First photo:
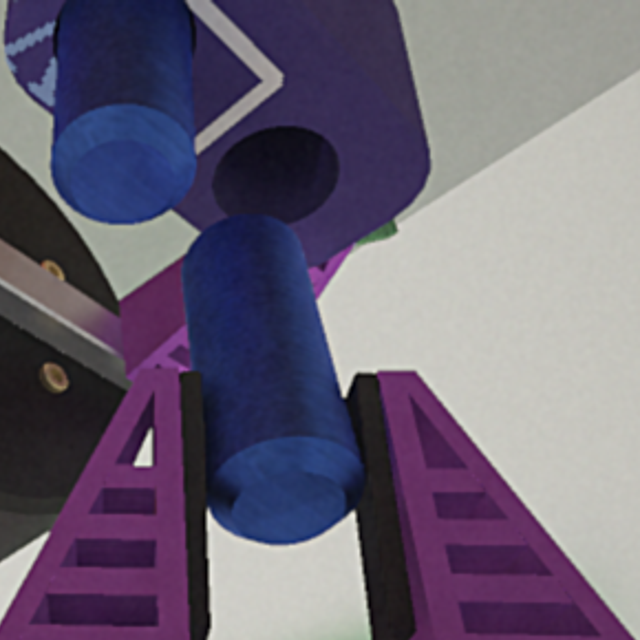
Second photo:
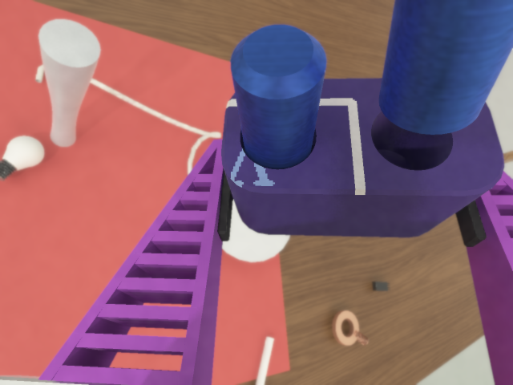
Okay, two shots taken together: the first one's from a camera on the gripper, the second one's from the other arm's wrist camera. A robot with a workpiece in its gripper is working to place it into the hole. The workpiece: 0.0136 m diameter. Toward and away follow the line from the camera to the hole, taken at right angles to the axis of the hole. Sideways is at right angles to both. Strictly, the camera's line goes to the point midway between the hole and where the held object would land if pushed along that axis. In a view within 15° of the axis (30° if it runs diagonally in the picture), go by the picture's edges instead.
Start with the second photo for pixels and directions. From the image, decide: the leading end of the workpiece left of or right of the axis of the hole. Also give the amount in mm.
left, 0.5 mm
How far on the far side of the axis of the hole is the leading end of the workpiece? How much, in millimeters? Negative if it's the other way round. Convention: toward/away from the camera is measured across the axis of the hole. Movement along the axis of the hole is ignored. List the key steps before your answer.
The second photo: tip at [424, 110], hole at [411, 135]
The first photo: tip at [239, 259], hole at [275, 179]
Let g be the gap along the axis, d the offset away from the second photo's camera, and s the offset to the right in the second photo
s ≈ -0.5 mm
In the second photo it looks 4.0 mm out along the axis: 0.63 g + 0.78 d = 4.0
In the first photo it looks -4.7 mm across the axis (right is positive): 1.0 d - 0.04 s = -4.7
Solving: g = 12.2 mm, d = -4.7 mm
Answer: -4.7
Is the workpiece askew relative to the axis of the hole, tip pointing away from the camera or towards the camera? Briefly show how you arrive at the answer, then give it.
If it were straight, the workpiece would be seen about 43° from end-on
It's seen about 48° from end-on
Its back end leans 48 - 43 = 5° away from the camera, so its tip points towards the camera
Answer: towards
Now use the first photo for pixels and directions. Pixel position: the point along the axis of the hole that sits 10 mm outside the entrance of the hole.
[281, 240]
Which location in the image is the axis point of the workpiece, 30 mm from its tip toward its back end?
[275, 442]
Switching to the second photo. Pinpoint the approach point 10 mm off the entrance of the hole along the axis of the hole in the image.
[434, 100]
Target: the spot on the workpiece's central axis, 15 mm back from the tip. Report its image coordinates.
[456, 10]
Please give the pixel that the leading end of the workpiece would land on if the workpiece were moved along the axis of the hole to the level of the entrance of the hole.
[397, 152]
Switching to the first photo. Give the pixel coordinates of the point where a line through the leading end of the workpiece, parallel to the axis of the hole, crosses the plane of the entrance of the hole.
[234, 183]
